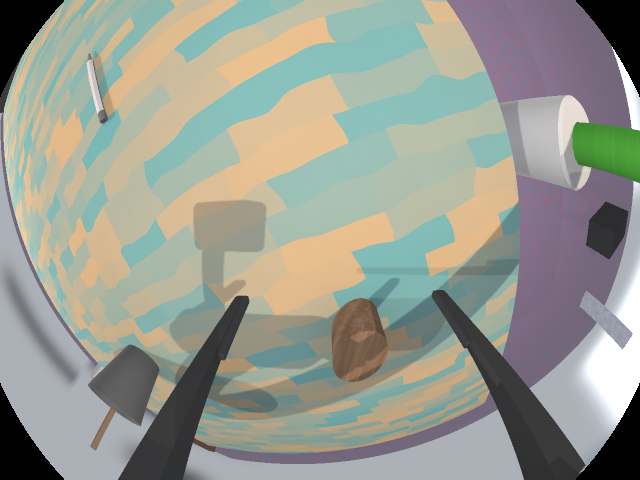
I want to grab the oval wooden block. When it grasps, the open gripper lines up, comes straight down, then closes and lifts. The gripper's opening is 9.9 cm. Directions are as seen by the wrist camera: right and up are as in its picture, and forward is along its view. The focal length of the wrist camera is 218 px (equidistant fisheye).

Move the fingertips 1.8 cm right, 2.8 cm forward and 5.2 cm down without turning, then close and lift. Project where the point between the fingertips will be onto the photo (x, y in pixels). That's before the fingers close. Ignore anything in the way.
[363, 356]

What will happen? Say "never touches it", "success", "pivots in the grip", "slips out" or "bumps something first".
success
